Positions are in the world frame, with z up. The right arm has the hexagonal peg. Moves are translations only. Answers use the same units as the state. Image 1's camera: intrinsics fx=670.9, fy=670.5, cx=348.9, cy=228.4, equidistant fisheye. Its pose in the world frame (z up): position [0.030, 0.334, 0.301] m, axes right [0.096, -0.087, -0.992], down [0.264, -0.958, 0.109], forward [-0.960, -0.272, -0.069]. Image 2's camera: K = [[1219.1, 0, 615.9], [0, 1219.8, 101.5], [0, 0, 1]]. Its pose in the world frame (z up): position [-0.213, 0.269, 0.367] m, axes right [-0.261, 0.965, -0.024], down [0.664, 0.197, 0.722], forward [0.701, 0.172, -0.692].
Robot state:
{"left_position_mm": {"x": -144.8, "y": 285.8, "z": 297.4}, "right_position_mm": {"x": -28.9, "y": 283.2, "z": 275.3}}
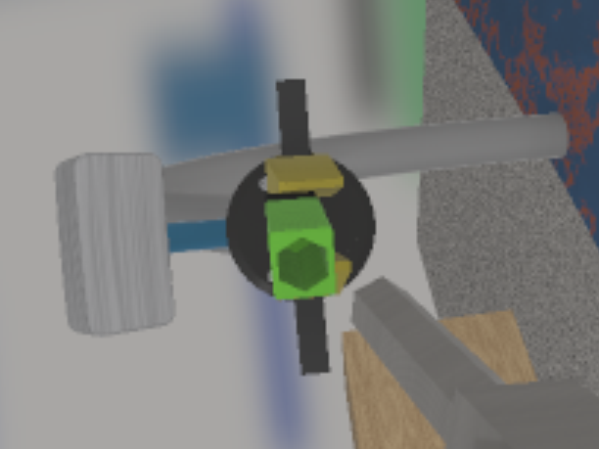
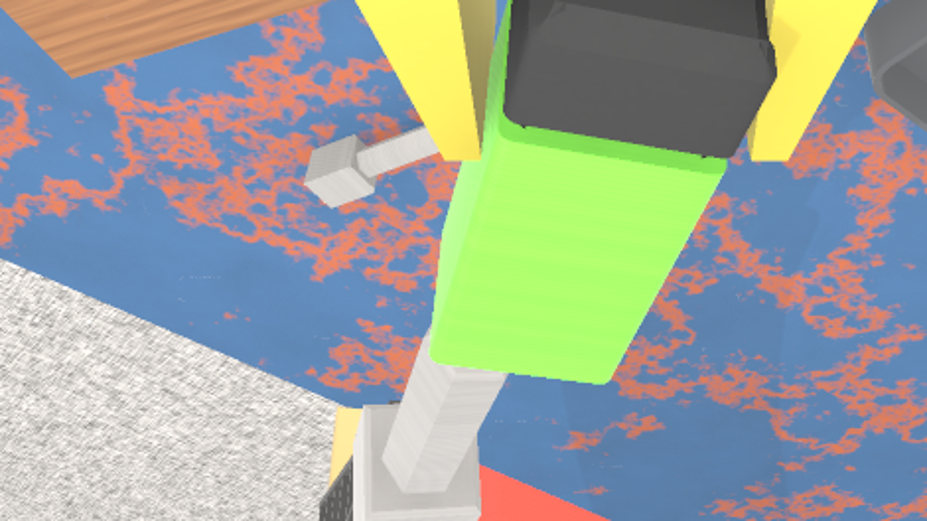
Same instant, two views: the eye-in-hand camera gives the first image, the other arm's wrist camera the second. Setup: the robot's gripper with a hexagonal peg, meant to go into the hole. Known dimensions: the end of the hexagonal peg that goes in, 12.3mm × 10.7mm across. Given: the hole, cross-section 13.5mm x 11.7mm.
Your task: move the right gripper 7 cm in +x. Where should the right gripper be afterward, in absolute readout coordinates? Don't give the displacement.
{"x": 41.1, "y": 283.2, "z": 275.3}
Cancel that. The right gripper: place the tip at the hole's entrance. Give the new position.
{"x": -56.5, "y": 284.0, "z": 288.9}
